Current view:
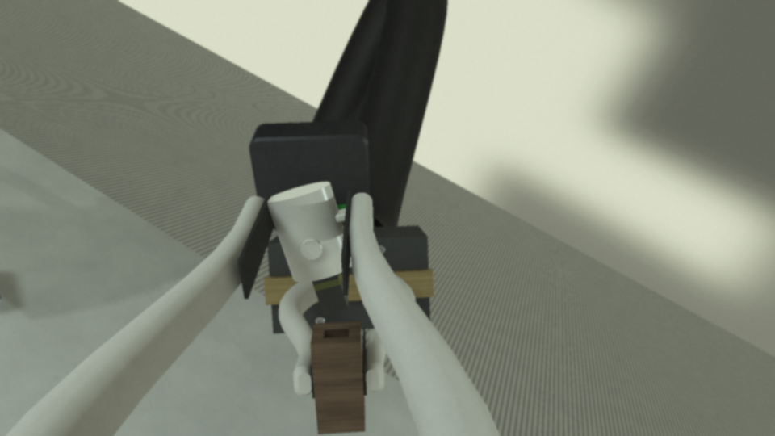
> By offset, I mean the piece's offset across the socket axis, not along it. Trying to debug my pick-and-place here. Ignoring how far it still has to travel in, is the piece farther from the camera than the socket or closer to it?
Closer
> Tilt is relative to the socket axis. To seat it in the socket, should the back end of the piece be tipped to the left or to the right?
right
